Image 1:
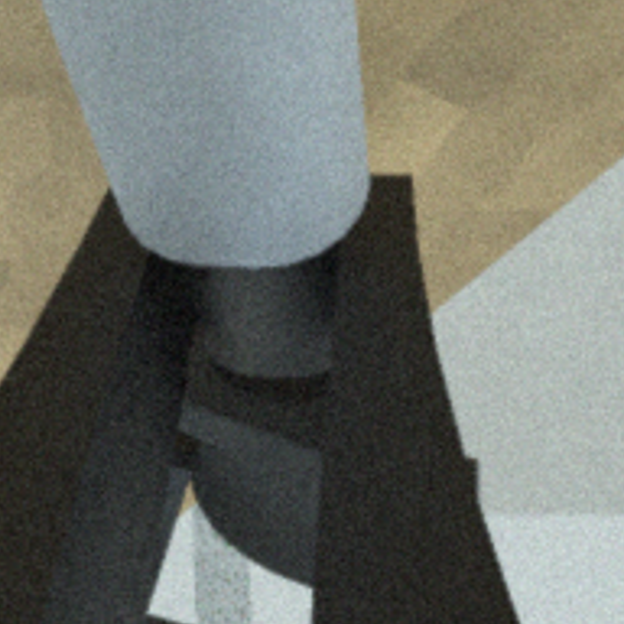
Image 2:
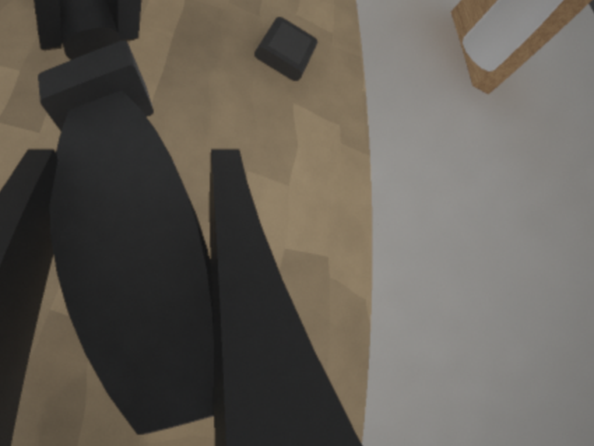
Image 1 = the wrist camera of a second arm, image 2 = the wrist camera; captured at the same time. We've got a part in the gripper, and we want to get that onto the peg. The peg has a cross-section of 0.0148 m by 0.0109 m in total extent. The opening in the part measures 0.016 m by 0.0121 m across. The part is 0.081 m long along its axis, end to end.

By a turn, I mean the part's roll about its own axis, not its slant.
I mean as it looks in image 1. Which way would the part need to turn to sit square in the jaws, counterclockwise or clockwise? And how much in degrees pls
11.5° counterclockwise
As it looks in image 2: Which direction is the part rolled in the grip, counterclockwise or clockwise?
counterclockwise
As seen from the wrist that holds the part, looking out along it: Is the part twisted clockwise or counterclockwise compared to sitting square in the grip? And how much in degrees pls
11.5° counterclockwise
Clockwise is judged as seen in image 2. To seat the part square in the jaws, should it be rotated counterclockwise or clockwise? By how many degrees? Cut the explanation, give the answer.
11.5° clockwise
